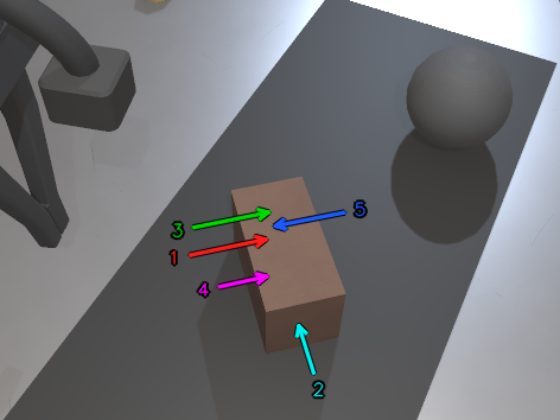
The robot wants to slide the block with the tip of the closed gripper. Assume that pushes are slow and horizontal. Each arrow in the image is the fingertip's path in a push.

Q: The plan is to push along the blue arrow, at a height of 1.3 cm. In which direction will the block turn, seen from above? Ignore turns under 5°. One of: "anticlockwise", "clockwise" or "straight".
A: anticlockwise

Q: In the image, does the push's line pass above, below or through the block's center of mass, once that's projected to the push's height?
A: Above it

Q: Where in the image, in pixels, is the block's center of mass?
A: (284, 263)

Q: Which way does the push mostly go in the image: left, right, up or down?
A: left

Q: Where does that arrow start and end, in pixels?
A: From (344, 212) to (275, 226)
